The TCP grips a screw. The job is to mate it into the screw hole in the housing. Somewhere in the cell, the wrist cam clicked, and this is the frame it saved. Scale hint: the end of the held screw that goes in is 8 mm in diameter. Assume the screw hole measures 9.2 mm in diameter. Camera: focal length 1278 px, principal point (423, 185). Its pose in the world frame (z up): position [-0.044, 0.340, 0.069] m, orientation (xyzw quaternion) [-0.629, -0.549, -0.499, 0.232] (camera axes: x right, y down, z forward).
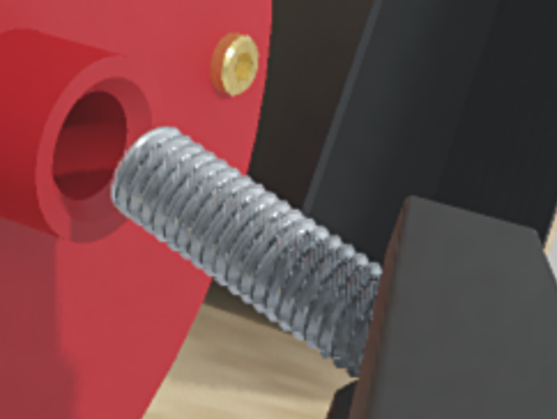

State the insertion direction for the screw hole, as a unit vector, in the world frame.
[0.00, 0.00, -1.00]
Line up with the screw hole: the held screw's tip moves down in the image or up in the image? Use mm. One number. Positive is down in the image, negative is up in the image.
-0.4
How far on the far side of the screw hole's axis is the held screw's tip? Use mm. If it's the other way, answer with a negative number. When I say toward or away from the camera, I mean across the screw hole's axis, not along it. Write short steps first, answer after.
Tip at (144, 167), screw hole at (104, 150)
Gap along the axis ≈ 4.9 mm
Pushed straight in, it lands at (97, 152)
Its miss has a component of 6.5 px toward the camera
Scale that way ≈ 7.68 px/mm
Offset = 6.5 / 7.68 = 0.8 mm
Final answer: -0.8
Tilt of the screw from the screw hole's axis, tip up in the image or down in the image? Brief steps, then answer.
Tip at (144, 167)
20 mm back along its center line: (338, 302)
If it were straight, that would be at (362, 236)
The difference has a component of 69.9 px down in the image
At about 13.67 px/mm, that's 69.9 / 13.67 = 5.1 mm
Its back end leans asin(5.1 / 20) = 15° that way, so its tip points up in the image
Final answer: up
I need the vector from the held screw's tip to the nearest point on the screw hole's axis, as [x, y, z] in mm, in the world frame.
[0.0, 0.9, 0.0]
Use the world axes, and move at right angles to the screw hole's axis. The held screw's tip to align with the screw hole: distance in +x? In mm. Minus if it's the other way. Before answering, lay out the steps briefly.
Move down in the image ≈ -0.4 mm, along [0.89, -0.46, 0.00]
Move away from the camera ≈ 0.8 mm, along [0.46, 0.89, 0.00]
x: -0.4 × 0.89 + 0.8 × 0.46 = 0.0 mm
Final answer: 0.0
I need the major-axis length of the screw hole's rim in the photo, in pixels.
113
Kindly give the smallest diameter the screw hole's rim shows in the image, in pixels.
70
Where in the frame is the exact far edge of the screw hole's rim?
(136, 160)
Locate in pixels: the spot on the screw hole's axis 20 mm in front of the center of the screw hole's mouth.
(313, 215)
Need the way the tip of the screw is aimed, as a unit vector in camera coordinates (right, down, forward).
[-0.79, -0.50, 0.36]
